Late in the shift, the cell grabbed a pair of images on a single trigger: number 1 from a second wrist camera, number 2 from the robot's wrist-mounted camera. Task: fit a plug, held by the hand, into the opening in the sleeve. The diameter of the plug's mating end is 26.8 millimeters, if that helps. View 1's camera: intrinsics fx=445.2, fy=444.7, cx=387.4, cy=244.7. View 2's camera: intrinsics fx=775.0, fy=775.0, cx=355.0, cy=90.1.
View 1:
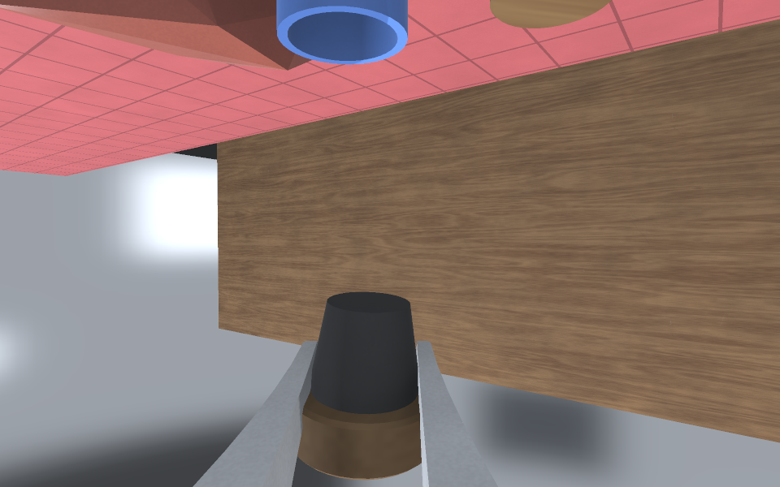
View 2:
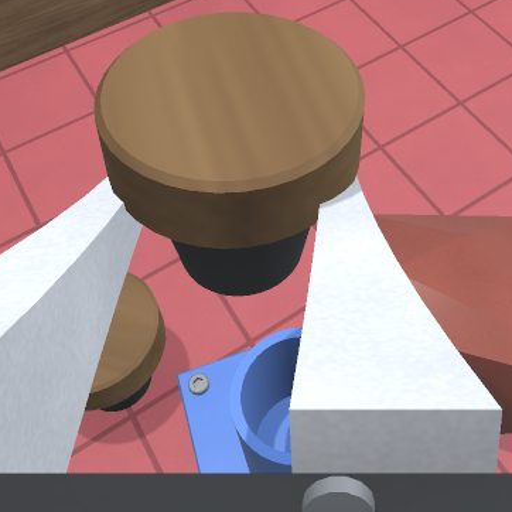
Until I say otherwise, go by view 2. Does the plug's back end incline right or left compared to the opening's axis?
Right

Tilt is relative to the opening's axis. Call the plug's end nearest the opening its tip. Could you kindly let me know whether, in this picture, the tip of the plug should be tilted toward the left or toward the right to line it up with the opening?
The tip should be tilted toward the right.

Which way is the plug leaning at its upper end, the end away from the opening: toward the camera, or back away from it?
Back away from it

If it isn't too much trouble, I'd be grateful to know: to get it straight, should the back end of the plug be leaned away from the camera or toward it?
Toward

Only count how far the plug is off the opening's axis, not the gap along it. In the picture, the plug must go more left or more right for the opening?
More right
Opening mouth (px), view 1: (343, 39)
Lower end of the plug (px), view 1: (368, 301)
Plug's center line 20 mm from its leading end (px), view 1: (365, 377)
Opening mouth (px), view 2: (299, 392)
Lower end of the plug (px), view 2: (242, 244)
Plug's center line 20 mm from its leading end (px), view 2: (237, 163)
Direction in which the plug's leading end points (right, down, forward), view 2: [-0.06, 0.75, 0.66]
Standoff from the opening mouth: 65 mm
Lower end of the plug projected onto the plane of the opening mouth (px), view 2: (272, 393)
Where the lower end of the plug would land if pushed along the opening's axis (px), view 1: (367, 38)

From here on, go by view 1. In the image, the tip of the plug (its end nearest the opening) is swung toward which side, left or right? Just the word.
right

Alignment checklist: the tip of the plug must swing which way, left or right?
left

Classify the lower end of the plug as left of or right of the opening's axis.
Right

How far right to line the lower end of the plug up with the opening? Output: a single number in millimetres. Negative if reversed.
-6
